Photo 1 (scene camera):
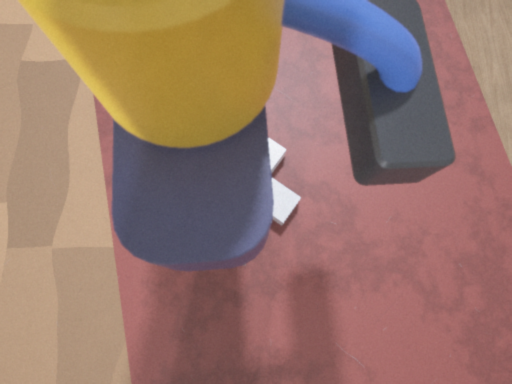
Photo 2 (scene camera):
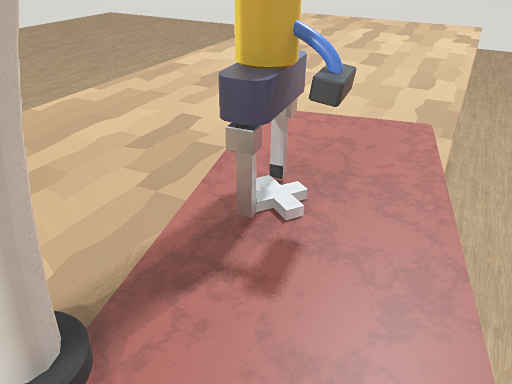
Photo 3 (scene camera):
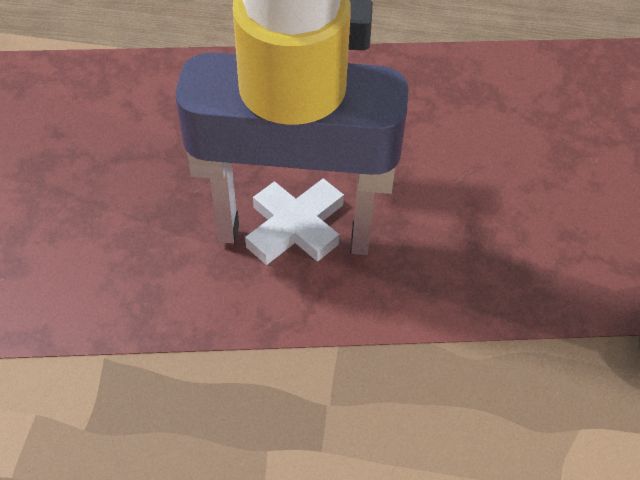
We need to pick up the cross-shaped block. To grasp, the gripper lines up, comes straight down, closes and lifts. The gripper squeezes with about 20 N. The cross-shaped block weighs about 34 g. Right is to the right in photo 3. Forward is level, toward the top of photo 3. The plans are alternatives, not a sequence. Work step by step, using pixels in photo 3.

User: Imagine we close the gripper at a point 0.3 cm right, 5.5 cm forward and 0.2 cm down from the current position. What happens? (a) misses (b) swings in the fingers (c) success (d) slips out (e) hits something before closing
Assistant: Open fingertips: (245, 179) and (353, 188)
Their height above the table: 0.5 cm
Way in: clear.
The fingers overlap it by 0.8 cm from their tips.
They meet a corner or a slope.
That's too steep for friction to hold.
Answer: d

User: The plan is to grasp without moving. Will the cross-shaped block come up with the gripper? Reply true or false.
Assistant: Open fingertips: (237, 234) and (350, 244)
Their height above the table: 0.7 cm
Way in: clear.
The fingers overlap it by 0.6 cm from their tips.
Width at the pads: 6.8 cm
Once gripped, the pads press on it head-on.
Weight: about 34 g
Center of mass: (295, 220), 1.8 cm horizontally from the middle of where it's gripped
The pads can hold that.
Answer: true

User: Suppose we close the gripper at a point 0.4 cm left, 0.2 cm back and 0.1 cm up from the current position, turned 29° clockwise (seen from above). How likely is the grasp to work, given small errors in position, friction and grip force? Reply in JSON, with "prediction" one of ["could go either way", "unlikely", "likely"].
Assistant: Open fingertips: (242, 215) and (335, 268)
Their height above the table: 0.7 cm
Way in: clear.
The fingers overlap it by 0.6 cm from their tips.
Width at the pads: 5.0 cm
Once gripped, the pads press on it about 10° from head-on.
Weight: about 34 g
Center of mass: (295, 220), 1.9 cm horizontally from the middle of where it's gripped
The pads can hold that.
Answer: {"prediction": "likely"}

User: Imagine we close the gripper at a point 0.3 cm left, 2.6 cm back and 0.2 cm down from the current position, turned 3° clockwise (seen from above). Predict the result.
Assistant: Open fingertips: (231, 262) and (346, 277)
Their height above the table: 0.5 cm
Way in: clear.
The fingers overlap it by 0.8 cm from their tips.
They only catch its edge, so the first finger pushes it aside.
Answer: A finger catches its edge, and pushes it aside.

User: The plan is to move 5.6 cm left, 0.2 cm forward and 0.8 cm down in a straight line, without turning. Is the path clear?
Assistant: Path of the gripper's tip: (294, 239) to (219, 242)
Height above the table: 0.7 cm to -0.1 cm
After 1.0 cm, a finger hits the cross-shaped block at (338, 234).
Answer: No

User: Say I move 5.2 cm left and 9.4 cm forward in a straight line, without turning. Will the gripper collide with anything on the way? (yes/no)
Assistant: Path of the gripper's tip: (294, 239) to (231, 144)
Height above the table: 0.7 cm to 0.7 cm
After 3.0 cm, a finger hits the cross-shaped block at (332, 207).
Answer: yes

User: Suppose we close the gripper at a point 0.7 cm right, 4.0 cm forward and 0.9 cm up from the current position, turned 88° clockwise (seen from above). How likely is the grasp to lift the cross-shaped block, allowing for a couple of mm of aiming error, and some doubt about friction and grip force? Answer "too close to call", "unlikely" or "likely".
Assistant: Open fingertips: (300, 234) and (307, 148)
Their height above the table: 1.6 cm
Way in: clear.
Between the pads: nothing. They close 0.3 cm short of it.
Answer: unlikely

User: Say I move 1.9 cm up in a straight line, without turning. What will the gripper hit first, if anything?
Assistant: Path of the gripper's tip: (294, 239) to (293, 224)
Height above the table: 0.7 cm to 2.6 cm
Nothing is in the way.
Answer: Nothing
